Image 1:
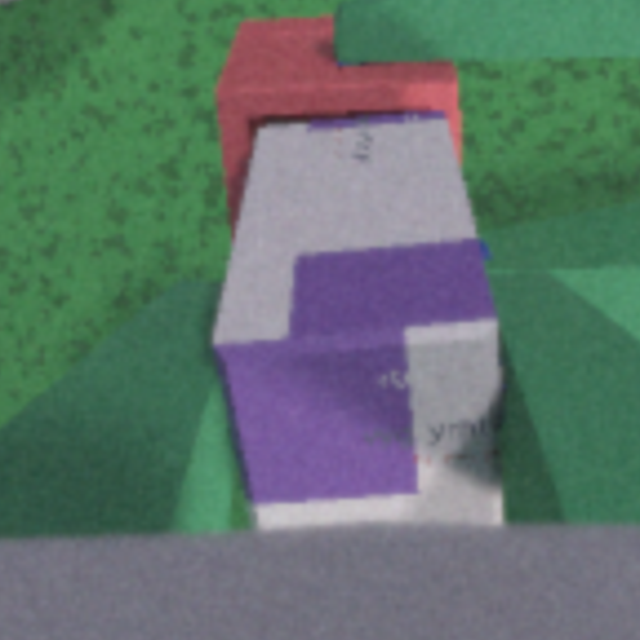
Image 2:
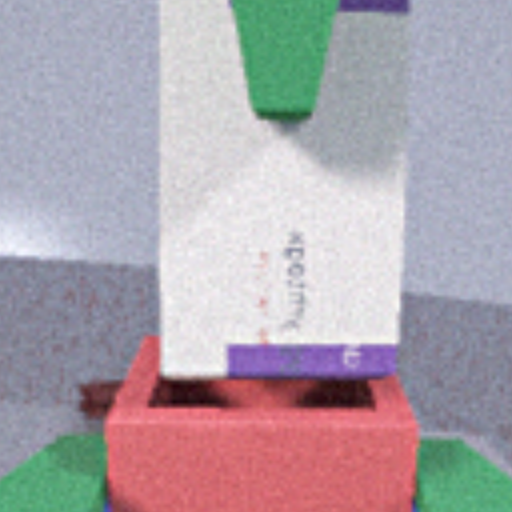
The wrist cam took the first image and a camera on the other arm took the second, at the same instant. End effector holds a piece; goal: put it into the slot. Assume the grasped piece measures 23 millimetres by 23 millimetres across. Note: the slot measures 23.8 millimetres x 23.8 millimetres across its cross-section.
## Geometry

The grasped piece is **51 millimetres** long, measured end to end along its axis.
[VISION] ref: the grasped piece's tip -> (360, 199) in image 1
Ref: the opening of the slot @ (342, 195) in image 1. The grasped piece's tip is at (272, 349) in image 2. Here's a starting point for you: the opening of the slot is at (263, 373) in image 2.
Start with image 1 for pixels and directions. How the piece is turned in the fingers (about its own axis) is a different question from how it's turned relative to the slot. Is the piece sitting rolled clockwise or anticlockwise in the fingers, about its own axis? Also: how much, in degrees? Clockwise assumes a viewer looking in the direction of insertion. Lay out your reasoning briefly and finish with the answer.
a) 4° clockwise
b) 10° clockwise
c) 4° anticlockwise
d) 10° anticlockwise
Across its tip, its midline runs from (279, 206) to (442, 191)
Square in the fingers, that would run from (279, 201) to (442, 196)
So it's rolled about 4° anticlockwise
Answer: c
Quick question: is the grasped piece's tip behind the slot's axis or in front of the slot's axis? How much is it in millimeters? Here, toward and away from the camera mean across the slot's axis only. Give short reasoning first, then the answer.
Image 1: tip at (360, 199), slot at (342, 195)
Image 2: tip at (272, 349), slot at (263, 373)
Let g be the gap along the axis, d the offset away from image 1's camera, and s the offset to the right in image 1
s ≈ 2.3 mm
In image 1 it looks 0.4 mm out along the axis: 0.42 g + 0.91 d - 0.02 s = 0.4
In image 2 it looks 2.6 mm out along the axis: 0.95 g + 0.01 d - 0.31 s = 2.6
Solving: g = 3.5 mm, d = -1.1 mm
Answer: 1.1 mm in front
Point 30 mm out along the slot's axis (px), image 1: (341, 313)
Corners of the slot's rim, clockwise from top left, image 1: (245, 116), (431, 107), (434, 269), (261, 277)
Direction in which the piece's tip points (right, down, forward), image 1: [0.00, -0.44, 0.90]
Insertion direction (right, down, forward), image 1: [0.00, -0.44, 0.90]
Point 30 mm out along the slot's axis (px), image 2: (266, 106)
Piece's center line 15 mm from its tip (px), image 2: (275, 214)
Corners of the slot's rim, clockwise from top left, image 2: (169, 343), (357, 345), (378, 411), (146, 407)
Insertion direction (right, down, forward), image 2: [-0.01, 0.95, 0.32]
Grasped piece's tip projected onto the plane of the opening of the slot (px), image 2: (272, 380)
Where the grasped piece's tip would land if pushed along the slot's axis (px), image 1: (360, 187)
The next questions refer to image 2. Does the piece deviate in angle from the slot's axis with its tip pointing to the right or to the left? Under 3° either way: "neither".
neither
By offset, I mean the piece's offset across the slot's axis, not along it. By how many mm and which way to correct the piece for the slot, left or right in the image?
1.1 mm left
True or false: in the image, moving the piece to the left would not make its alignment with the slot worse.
True
